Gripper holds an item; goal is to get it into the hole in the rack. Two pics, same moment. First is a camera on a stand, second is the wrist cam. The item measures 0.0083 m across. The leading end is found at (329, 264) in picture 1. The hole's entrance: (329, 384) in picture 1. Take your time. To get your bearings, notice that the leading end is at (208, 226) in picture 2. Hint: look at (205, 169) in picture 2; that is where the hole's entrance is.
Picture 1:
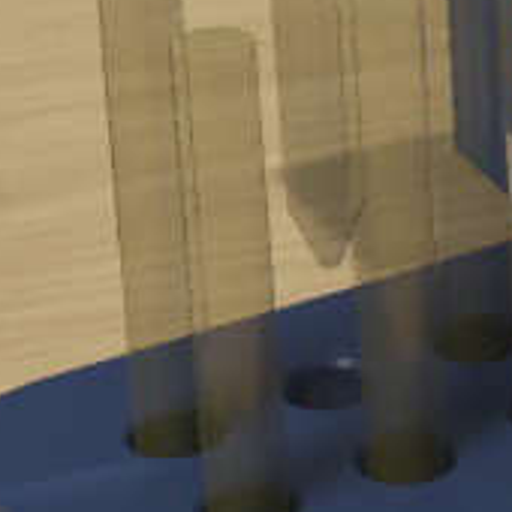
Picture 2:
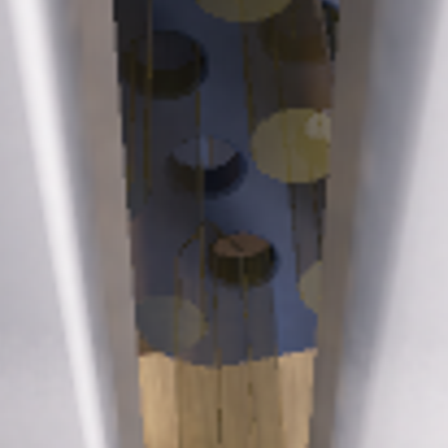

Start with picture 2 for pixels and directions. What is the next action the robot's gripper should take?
Move the item 0.8 mm further from the camera. Then push it straight in.
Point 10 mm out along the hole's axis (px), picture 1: (324, 300)
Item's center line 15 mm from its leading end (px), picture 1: (321, 134)
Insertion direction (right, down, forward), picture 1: [0.04, 0.94, 0.32]
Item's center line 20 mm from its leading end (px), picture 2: (212, 329)
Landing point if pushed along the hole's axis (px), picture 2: (206, 164)
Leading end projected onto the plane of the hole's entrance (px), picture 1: (337, 383)

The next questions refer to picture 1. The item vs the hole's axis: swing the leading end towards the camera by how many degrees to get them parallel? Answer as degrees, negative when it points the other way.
0
